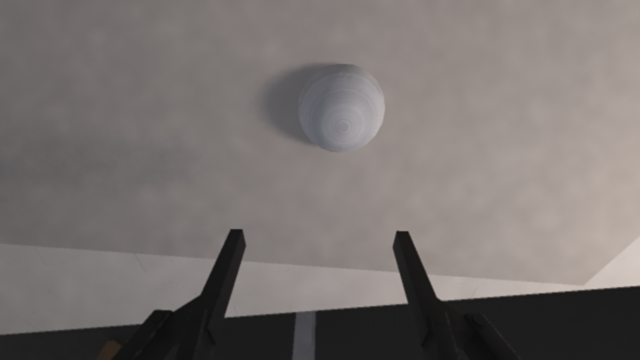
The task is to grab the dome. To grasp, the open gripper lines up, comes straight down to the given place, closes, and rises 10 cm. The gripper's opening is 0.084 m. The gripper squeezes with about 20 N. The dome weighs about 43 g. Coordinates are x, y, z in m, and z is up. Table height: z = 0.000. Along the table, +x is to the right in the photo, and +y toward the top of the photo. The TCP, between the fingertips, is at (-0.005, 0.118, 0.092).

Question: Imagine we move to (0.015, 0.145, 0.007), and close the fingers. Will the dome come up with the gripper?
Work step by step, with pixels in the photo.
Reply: Open fingertips: (291, 129) and (400, 130)
Their height above the table: 0.007 m
Way in: clear.
The fingers overlap it by 0.025 m from their tips.
Width at the pads: 0.060 m
Once gripped, the pads press on it about 20° from head-on.
Weight: about 43 g
Center of mass: (341, 115), 0.013 m horizontally from the middle of where it's gripped
The pads can hold that.
Answer: Yes
